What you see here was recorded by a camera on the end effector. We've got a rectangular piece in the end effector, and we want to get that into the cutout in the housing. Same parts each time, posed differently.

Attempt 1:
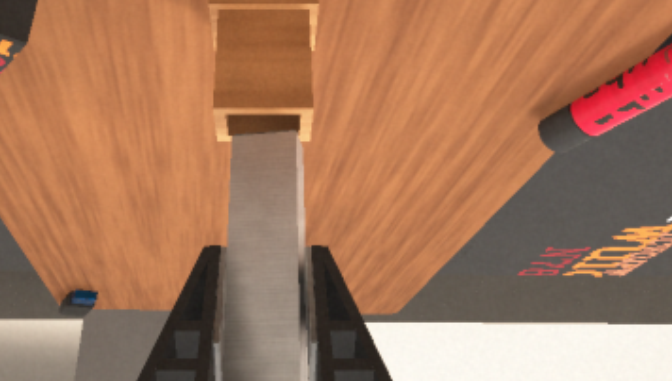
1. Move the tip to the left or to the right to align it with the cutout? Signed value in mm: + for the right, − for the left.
-1.0

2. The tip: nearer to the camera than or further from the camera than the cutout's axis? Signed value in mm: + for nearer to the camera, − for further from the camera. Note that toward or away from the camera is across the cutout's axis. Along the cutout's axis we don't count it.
-1.9

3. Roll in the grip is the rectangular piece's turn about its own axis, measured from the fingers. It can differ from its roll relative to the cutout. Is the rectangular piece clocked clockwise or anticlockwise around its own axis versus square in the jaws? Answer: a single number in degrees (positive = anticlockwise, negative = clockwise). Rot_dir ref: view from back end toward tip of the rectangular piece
11

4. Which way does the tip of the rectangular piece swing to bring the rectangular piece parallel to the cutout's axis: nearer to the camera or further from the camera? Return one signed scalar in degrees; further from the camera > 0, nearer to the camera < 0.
0

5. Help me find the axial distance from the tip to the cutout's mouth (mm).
2.3 mm

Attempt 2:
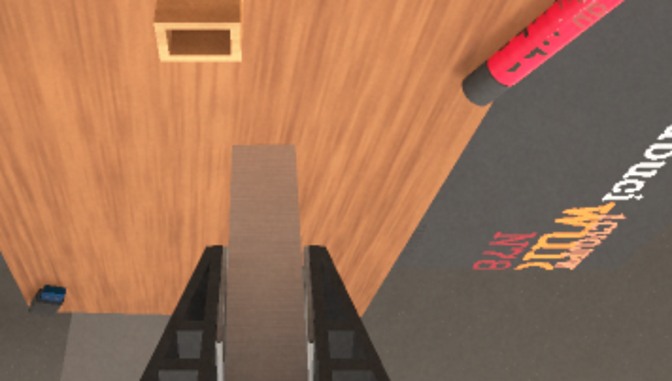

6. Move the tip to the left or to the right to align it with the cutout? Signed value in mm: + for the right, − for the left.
-16.2

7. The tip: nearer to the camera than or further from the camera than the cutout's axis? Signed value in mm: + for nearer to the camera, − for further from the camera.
-1.4

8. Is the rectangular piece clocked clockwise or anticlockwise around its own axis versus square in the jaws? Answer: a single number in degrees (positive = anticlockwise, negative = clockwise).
0

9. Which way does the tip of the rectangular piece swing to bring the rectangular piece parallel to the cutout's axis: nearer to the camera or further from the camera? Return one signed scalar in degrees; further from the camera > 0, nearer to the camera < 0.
-10

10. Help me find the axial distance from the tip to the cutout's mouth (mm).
30.0 mm

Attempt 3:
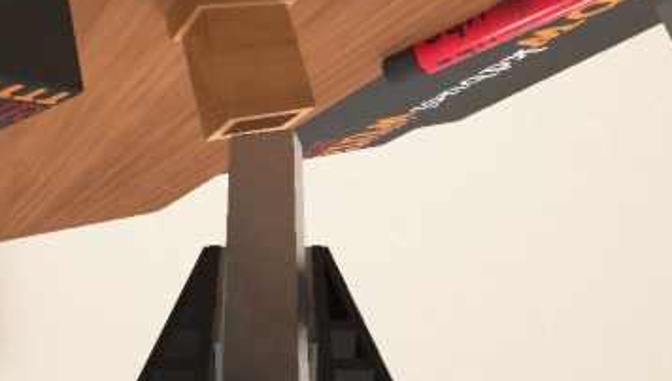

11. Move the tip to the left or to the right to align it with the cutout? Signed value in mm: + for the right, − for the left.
-0.5

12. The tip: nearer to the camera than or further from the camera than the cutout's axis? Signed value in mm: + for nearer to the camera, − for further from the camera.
1.7

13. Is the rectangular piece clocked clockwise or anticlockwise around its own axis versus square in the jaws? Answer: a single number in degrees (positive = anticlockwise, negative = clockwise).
14

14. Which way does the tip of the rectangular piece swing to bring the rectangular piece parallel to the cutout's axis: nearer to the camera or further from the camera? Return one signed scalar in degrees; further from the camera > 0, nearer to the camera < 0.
-15

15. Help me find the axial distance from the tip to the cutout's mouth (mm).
3.9 mm

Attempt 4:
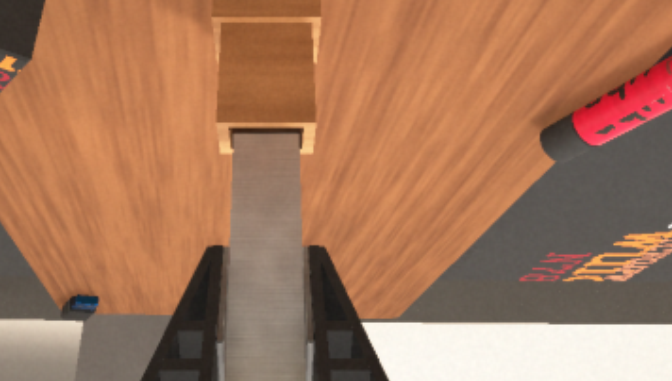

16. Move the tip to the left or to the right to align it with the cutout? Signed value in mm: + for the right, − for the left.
0.0

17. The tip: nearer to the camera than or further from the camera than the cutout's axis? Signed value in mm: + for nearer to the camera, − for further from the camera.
0.0

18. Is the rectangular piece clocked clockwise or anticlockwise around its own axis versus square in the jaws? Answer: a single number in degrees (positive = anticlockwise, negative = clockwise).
0

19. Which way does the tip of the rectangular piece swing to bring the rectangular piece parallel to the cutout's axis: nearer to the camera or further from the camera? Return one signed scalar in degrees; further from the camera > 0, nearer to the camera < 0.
0

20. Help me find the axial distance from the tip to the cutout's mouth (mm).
0.2 mm

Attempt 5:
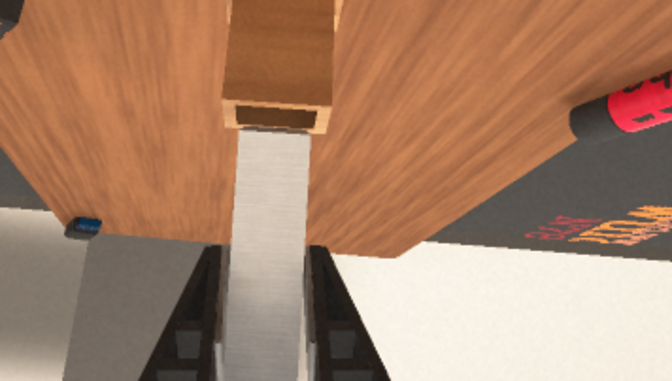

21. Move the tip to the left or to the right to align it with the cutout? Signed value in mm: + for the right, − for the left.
-0.1

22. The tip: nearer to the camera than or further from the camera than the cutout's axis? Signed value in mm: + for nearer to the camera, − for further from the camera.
-2.2

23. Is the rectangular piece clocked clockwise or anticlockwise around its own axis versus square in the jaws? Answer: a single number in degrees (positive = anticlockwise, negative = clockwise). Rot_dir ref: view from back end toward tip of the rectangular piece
2

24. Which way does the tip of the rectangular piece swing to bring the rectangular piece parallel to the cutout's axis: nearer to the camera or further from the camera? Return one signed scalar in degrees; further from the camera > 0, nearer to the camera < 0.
21

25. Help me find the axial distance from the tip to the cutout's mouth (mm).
1.4 mm

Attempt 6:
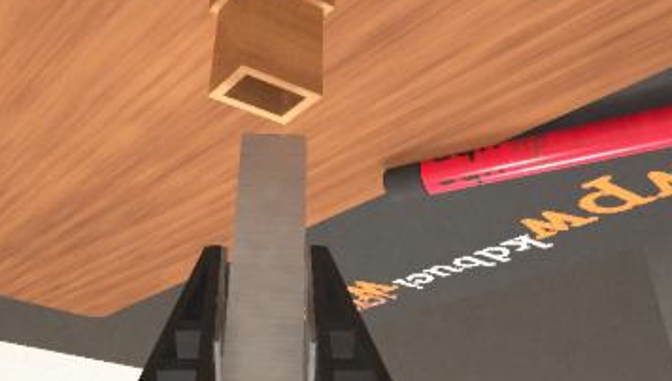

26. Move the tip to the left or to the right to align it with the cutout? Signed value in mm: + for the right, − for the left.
-2.8

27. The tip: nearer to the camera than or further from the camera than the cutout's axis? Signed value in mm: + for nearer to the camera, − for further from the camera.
-1.6

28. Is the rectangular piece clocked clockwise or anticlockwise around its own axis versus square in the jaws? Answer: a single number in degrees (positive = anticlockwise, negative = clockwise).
0

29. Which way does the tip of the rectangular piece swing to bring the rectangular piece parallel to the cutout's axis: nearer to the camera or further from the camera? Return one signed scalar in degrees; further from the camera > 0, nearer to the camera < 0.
0

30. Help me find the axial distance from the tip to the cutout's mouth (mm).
10.5 mm

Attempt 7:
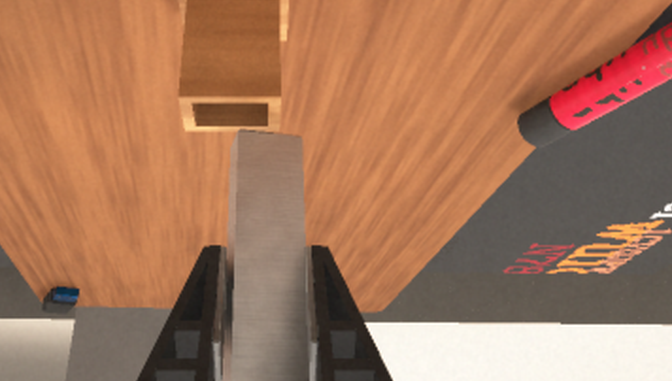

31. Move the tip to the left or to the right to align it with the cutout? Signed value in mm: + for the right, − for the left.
-7.6

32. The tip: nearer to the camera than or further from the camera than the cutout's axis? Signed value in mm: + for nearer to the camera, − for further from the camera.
-5.9

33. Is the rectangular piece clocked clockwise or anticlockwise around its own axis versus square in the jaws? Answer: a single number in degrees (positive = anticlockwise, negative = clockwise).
-13

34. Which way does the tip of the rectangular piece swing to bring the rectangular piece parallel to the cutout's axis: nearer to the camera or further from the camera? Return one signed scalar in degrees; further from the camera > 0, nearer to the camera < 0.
0

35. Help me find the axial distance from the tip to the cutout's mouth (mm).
2.7 mm

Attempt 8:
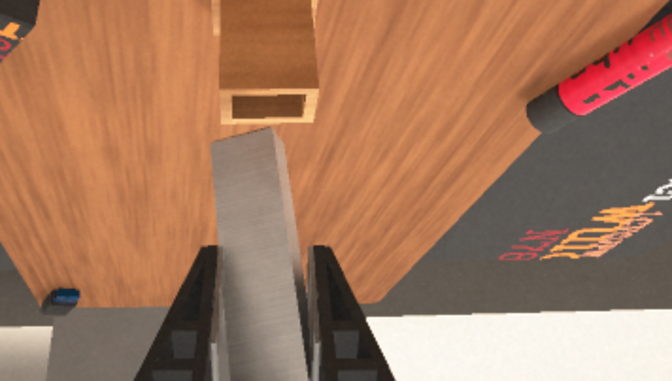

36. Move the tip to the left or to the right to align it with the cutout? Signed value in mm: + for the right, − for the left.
4.8

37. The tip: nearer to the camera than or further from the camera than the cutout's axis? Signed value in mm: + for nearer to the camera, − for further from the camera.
-3.6

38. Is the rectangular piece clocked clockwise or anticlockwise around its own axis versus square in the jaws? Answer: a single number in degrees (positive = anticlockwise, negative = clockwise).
17

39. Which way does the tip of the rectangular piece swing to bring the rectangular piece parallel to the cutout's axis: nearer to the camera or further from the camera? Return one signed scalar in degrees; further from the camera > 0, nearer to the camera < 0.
0

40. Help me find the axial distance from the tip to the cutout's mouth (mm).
6.0 mm
